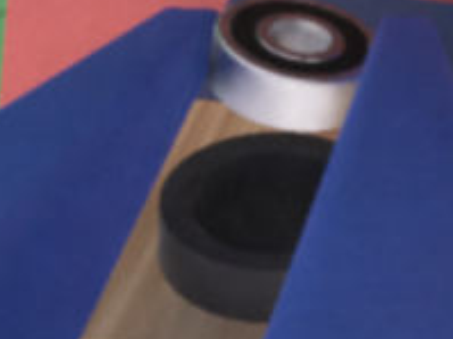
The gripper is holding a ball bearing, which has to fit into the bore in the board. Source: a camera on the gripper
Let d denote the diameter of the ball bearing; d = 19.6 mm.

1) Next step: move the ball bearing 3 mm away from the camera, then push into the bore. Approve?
Not yet. That move goes the wrong way. Tilt the ball bearing's rear end 7.7° left, pivoting on its leading end. Shift the ball bearing 3 mm towards the camera. Then guide it straight in.
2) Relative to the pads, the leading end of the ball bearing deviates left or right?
left
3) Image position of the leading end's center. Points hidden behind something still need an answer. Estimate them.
(290, 81)
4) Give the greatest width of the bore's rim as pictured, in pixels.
171 px
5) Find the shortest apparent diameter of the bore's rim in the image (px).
101 px
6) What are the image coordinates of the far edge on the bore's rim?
(282, 147)
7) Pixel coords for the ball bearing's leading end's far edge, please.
(293, 40)
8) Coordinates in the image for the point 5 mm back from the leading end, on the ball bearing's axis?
(298, 46)
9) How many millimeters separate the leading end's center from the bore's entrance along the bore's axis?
15 mm
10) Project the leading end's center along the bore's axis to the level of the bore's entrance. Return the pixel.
(282, 181)
